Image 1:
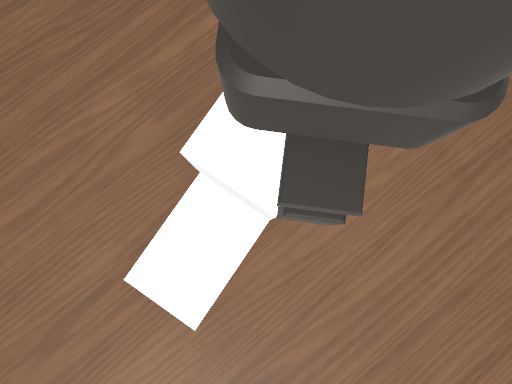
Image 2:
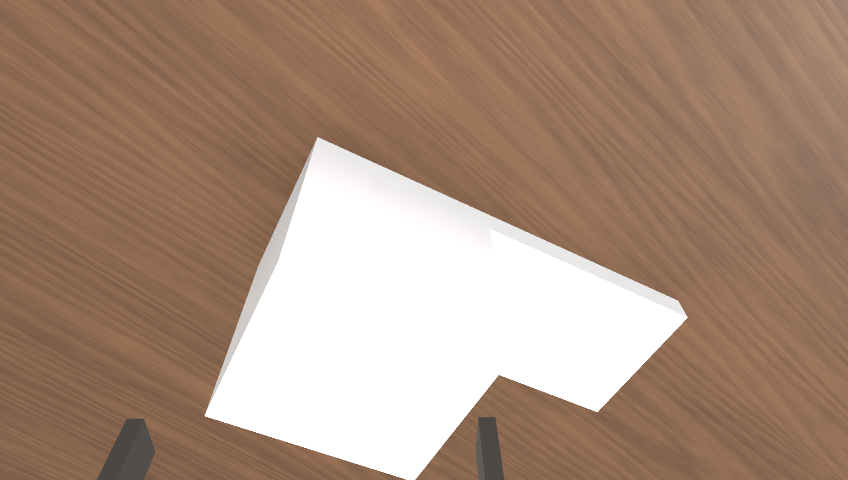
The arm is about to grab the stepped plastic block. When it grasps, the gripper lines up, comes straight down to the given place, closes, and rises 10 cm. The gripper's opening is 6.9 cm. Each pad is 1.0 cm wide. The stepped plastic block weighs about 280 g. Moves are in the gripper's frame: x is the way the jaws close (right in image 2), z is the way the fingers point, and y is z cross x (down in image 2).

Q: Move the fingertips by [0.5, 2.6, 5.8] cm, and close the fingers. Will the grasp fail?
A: Yes.

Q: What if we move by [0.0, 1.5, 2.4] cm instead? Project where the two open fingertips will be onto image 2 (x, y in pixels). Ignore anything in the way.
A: [197, 395] and [465, 394]
